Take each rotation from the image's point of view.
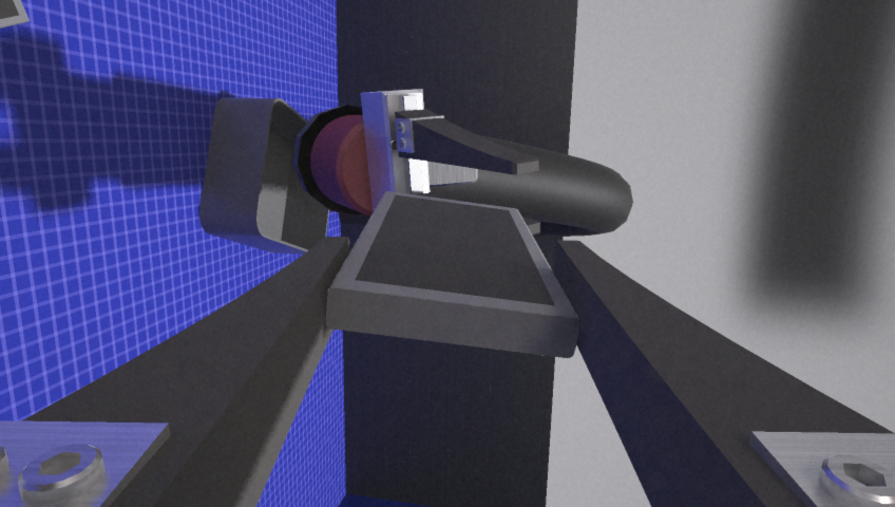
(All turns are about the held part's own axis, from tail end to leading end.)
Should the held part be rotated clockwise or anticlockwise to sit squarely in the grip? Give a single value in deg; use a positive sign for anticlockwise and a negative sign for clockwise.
+6.9
